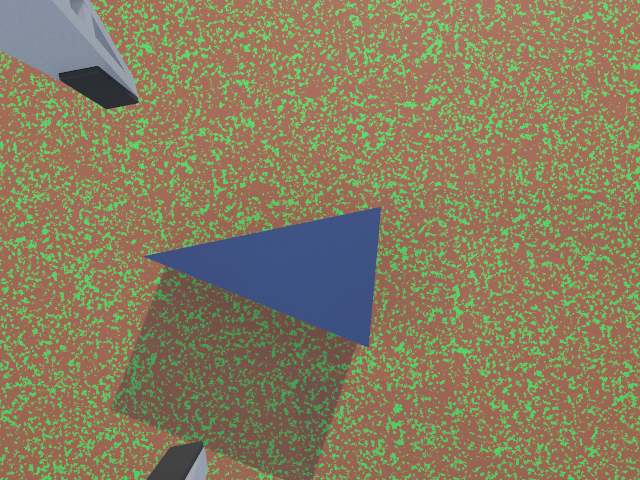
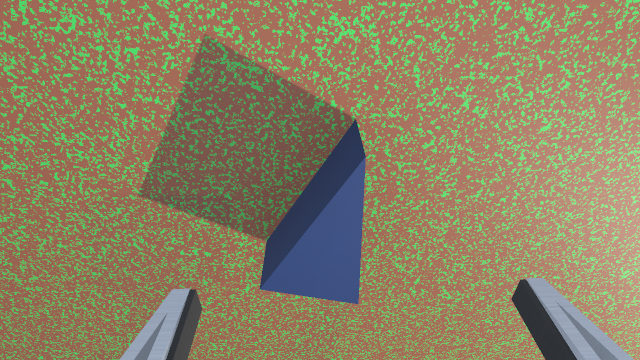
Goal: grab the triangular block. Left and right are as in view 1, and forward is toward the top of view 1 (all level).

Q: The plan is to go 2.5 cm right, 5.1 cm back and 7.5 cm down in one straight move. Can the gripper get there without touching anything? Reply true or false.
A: false
